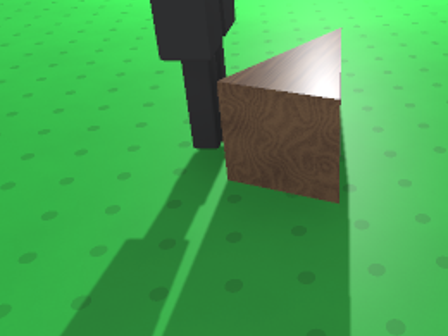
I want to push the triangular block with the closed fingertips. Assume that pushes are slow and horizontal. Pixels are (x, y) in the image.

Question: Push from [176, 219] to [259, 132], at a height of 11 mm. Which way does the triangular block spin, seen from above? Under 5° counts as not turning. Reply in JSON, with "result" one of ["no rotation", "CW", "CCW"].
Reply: {"result": "CW"}
